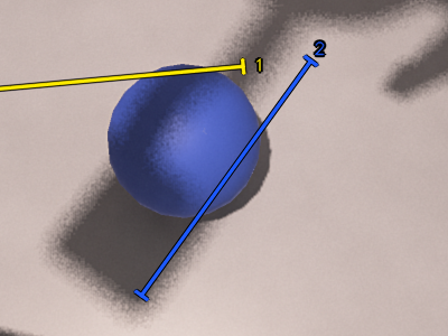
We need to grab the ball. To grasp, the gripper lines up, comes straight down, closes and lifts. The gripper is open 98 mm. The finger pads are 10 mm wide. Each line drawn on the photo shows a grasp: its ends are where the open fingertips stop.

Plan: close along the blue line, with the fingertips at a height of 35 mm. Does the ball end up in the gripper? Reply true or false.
false
